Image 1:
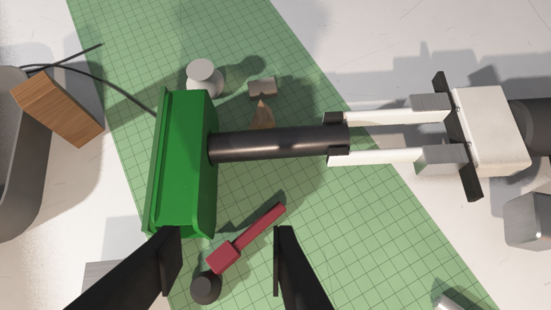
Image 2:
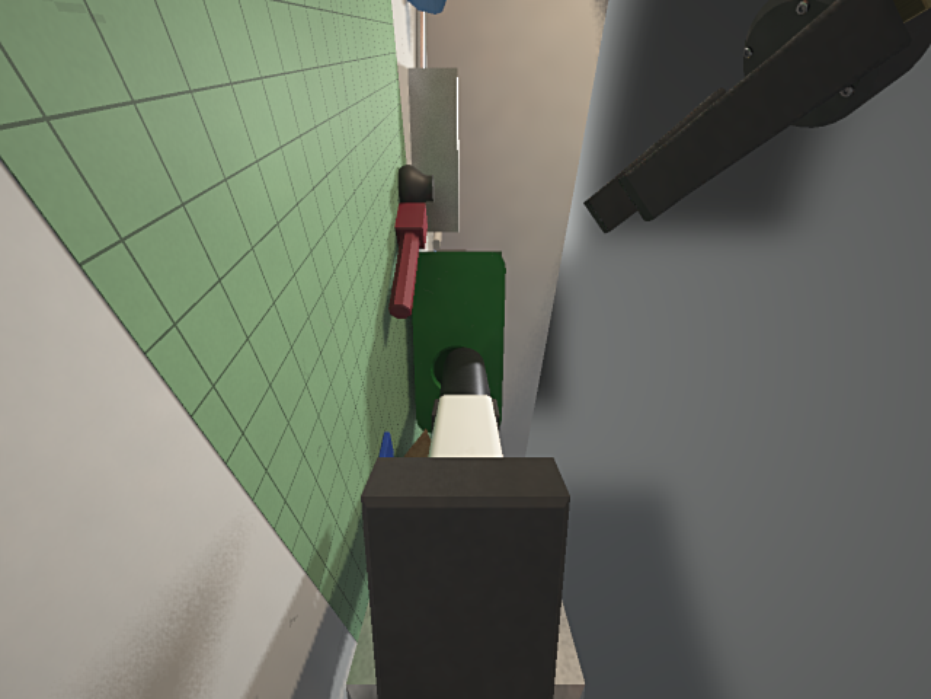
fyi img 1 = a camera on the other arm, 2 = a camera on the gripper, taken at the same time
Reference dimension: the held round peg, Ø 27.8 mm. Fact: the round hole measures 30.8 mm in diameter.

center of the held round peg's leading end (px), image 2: [464, 367]
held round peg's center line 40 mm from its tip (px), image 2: [464, 389]
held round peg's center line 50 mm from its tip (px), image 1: [267, 144]
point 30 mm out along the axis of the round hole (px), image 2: [454, 385]
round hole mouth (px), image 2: [456, 370]
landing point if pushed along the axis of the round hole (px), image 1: [209, 148]
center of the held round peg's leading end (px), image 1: [211, 148]
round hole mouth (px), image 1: [211, 148]
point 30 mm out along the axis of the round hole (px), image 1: [243, 146]

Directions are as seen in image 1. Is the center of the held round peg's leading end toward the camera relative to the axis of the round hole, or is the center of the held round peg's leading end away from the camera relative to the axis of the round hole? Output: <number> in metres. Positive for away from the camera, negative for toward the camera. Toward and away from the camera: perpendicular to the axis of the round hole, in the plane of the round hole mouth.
-0.006
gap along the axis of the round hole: 0.002 m
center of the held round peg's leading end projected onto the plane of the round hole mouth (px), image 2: [464, 366]

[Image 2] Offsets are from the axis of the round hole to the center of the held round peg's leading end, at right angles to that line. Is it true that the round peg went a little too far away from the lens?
No

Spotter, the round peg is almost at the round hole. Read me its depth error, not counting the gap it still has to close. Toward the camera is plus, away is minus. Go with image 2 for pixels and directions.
+3 mm
